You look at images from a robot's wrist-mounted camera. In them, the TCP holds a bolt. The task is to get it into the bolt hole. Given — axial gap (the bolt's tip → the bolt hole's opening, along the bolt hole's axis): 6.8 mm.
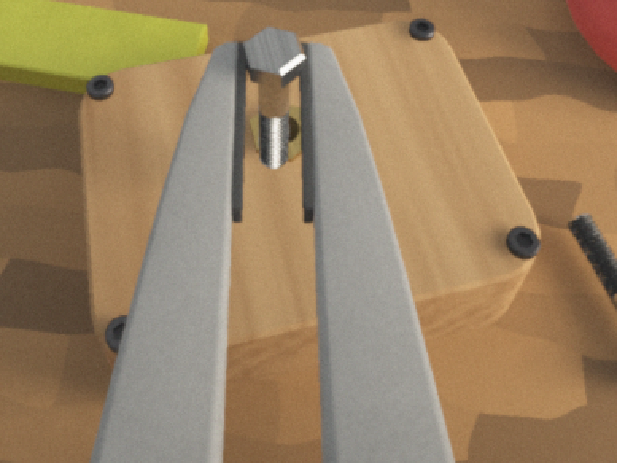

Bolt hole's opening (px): (282, 128)
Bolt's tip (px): (273, 156)
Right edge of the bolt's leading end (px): (288, 156)
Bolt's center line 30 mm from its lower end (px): (274, 62)
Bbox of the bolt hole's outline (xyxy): [265, 114, 299, 143]
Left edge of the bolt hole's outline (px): (265, 128)
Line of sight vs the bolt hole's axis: 33 degrees
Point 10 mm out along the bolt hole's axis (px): (283, 101)
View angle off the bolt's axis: 31 degrees
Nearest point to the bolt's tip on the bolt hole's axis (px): (283, 110)
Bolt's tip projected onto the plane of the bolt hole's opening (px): (273, 174)

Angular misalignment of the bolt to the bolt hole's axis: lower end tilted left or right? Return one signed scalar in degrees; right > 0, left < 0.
0

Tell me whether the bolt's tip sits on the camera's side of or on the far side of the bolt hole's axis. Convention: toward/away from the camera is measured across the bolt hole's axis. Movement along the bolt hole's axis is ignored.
Camera's side

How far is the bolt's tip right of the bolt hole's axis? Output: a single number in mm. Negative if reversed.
-1.8

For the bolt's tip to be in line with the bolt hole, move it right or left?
Right
